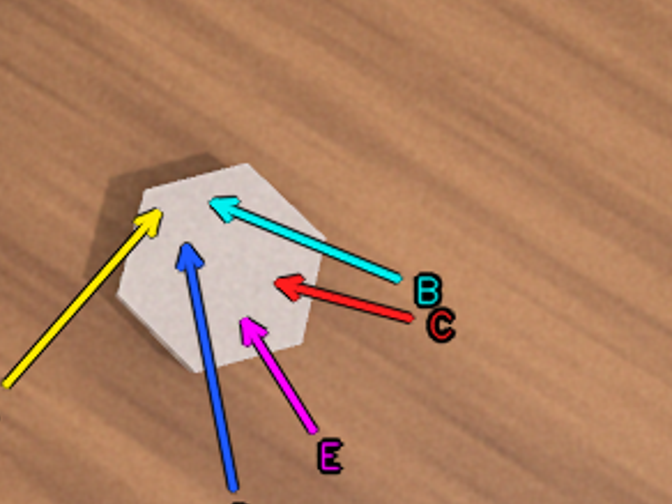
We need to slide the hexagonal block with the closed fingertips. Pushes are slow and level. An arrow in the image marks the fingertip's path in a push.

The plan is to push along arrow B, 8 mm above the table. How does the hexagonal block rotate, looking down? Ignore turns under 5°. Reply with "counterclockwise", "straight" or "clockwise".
counterclockwise

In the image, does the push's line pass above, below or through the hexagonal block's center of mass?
Above it

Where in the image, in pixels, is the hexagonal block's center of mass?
(218, 268)

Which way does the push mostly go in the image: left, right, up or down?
left

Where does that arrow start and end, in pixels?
From (397, 278) to (214, 203)
